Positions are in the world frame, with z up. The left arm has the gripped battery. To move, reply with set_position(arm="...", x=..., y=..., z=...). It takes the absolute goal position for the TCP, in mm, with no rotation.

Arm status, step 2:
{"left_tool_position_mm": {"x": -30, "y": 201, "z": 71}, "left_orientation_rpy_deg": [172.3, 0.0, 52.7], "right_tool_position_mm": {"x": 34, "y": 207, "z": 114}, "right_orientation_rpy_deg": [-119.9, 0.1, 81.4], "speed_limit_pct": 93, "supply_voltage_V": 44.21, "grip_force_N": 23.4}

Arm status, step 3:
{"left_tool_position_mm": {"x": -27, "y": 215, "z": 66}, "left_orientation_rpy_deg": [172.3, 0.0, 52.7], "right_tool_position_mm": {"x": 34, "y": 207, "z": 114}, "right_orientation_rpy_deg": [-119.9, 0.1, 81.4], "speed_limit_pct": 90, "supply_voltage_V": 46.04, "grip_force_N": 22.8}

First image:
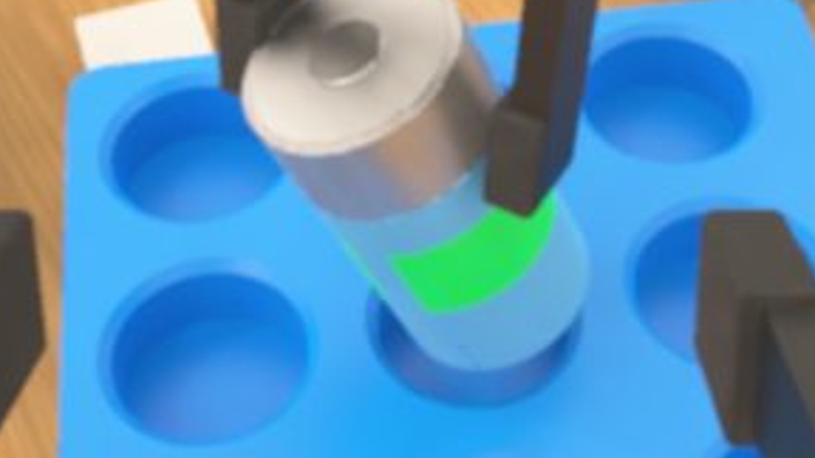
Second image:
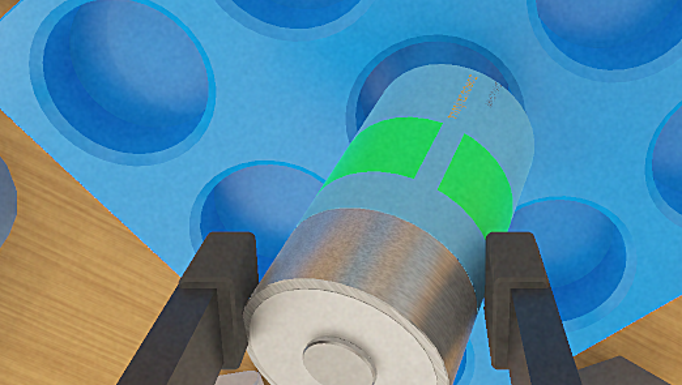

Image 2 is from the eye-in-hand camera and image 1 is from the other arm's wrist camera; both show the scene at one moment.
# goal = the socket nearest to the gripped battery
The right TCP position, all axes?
{"x": 34, "y": 207, "z": 114}

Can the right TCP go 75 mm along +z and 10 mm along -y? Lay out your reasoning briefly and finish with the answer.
Now at {"x": 34, "y": 207, "z": 114}
Move by {"x": 0, "y": -10, "z": 75}
x: 34 + 0 = 34
y: 207 - 10 = 197
z: 114 + 75 = 189
=> set_position(arm="right", x=34, y=197, z=189)

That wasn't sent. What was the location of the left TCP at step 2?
{"x": -30, "y": 201, "z": 71}

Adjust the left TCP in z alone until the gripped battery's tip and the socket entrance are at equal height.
set_position(arm="left", x=-27, y=215, z=56)
